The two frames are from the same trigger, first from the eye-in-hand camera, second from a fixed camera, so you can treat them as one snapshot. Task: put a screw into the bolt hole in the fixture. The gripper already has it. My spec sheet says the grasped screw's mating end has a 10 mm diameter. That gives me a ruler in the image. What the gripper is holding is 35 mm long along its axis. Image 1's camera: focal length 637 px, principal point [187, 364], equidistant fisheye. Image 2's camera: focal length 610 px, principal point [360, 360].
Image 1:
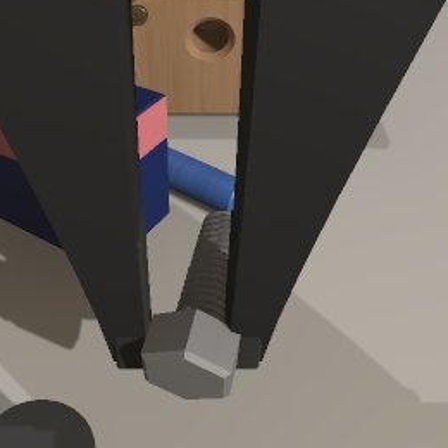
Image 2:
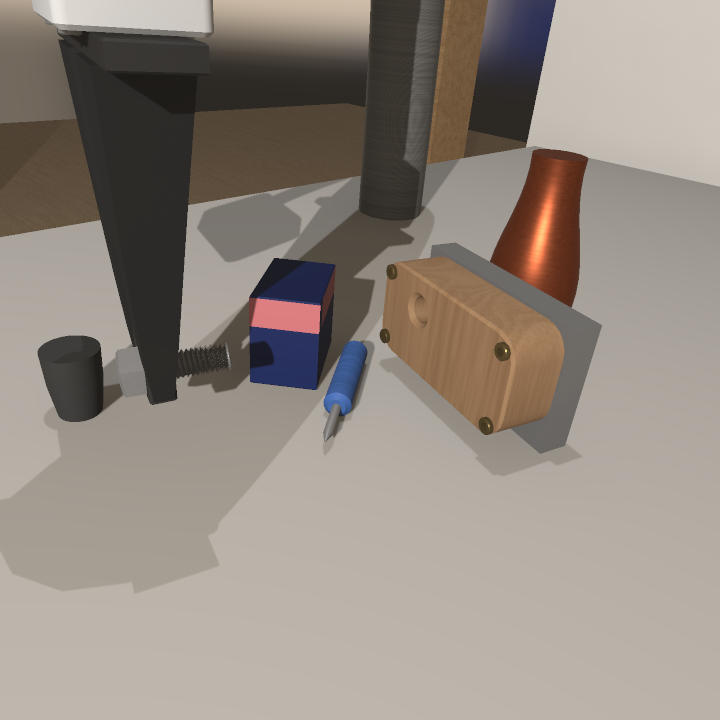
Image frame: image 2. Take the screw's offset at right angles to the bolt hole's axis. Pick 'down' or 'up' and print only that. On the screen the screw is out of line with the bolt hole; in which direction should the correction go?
up

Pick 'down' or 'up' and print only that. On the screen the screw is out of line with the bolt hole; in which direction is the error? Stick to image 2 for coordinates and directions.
down

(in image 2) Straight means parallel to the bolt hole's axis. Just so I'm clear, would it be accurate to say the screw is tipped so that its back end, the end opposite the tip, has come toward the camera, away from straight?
No

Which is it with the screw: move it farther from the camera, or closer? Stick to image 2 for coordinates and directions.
Move it closer to the camera, 1 mm.

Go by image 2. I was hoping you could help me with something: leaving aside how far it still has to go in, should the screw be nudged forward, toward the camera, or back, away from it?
forward

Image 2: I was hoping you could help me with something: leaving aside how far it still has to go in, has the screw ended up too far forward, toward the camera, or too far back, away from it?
back
